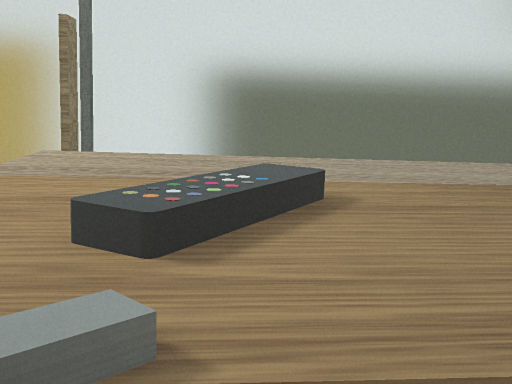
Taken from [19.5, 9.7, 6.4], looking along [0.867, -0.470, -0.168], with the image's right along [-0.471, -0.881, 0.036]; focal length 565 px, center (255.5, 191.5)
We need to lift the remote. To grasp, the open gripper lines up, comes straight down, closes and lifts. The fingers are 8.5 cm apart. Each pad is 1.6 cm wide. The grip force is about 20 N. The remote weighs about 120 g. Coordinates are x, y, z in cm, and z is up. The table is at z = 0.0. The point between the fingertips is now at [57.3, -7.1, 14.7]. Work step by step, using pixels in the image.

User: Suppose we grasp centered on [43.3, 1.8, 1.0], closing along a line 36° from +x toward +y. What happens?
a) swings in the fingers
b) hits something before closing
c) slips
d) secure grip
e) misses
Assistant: Open fingertips: [83, 204] and [242, 228]
Their height above the table: 1.0 cm
Way in: clear.
The fingers overlap it by 0.9 cm from their tips.
Width at the pads: 4.6 cm
Once gripped, the pads press on it head-on.
Weight: about 120 g
Center of mass: [223, 198], 5.9 cm horizontally from the middle of where it's gripped
The pads can hold that.
Answer: d
